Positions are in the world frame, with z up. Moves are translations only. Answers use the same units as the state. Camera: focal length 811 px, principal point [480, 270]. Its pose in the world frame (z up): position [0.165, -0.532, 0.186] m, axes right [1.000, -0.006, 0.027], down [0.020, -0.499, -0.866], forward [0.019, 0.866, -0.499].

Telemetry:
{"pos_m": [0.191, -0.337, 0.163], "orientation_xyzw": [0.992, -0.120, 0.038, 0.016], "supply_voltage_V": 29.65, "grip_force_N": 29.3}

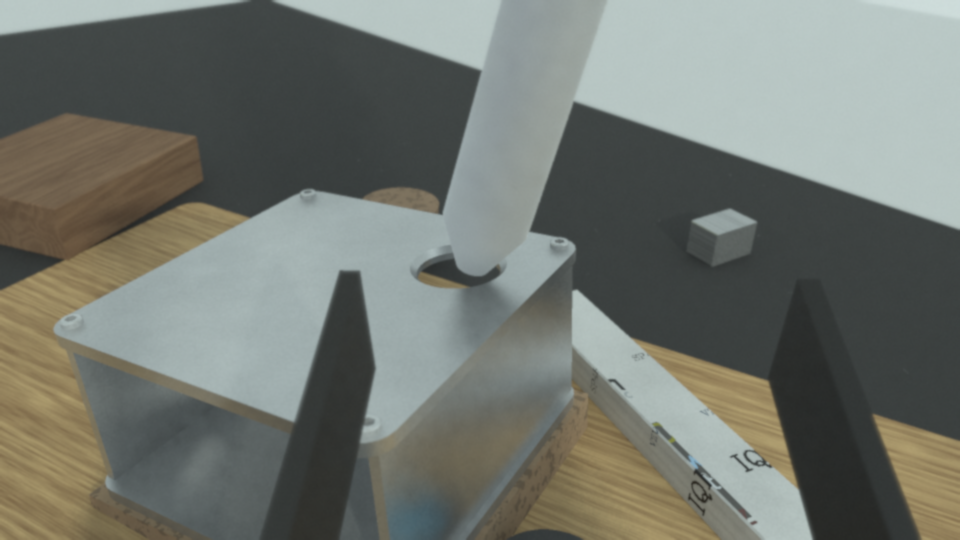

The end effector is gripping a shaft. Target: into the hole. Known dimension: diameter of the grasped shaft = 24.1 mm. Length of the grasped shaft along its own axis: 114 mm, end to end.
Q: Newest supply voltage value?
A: 29.65 V

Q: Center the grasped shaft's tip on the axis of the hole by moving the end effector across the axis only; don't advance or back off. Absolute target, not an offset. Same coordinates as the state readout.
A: [0.187, -0.330, 0.162]
